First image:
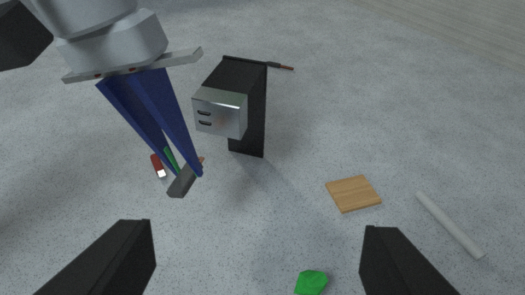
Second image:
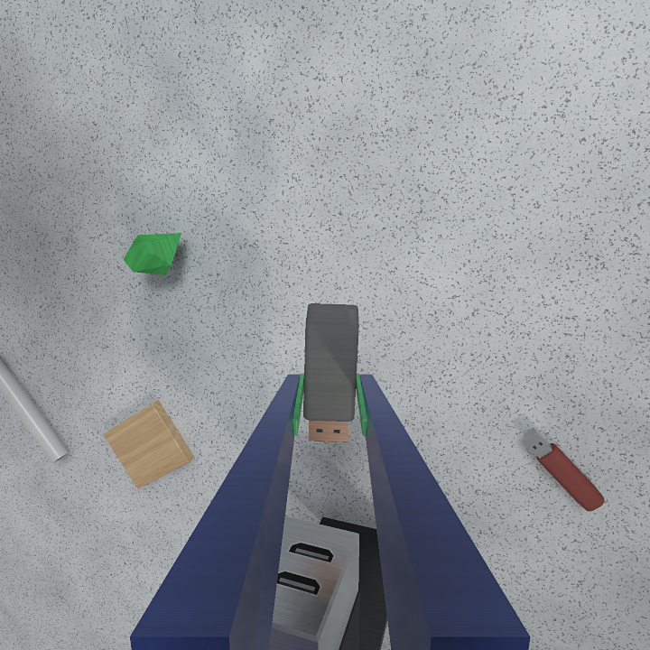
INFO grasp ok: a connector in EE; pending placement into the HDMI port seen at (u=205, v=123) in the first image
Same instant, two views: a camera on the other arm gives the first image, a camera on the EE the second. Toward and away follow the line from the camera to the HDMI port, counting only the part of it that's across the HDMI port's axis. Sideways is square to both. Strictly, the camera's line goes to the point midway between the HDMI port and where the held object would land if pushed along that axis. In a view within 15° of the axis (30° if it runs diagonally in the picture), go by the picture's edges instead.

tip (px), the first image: (199, 158)
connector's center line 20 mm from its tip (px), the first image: (189, 172)
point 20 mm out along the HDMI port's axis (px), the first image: (196, 135)
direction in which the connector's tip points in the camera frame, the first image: [0.31, -0.66, 0.68]
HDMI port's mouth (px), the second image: (311, 551)
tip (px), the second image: (327, 438)
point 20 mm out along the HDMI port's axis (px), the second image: (311, 497)
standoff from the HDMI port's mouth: 27.0 mm
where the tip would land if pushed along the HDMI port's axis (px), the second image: (327, 503)
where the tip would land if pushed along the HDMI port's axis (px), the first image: (209, 141)

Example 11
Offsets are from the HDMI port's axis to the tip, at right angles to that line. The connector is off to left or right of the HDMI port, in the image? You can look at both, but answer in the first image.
Right

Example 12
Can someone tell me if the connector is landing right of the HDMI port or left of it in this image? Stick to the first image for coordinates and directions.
It's landing right of it.

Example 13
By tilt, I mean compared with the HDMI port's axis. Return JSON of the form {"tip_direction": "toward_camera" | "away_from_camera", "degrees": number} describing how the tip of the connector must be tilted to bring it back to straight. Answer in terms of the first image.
{"tip_direction": "away_from_camera", "degrees": 2}

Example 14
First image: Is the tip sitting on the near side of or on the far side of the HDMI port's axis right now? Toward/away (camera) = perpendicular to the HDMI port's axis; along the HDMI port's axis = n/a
far side

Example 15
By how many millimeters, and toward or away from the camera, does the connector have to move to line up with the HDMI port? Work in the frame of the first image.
19.7 mm toward the camera.

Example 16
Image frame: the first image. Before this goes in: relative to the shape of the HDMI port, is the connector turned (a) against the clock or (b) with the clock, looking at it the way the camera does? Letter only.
a

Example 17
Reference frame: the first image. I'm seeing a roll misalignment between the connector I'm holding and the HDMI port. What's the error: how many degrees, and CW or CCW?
19° CCW

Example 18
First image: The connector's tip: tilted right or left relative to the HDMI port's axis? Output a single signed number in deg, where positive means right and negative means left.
+1

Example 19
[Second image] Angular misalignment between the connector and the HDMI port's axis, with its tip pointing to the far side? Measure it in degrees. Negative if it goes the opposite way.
-1
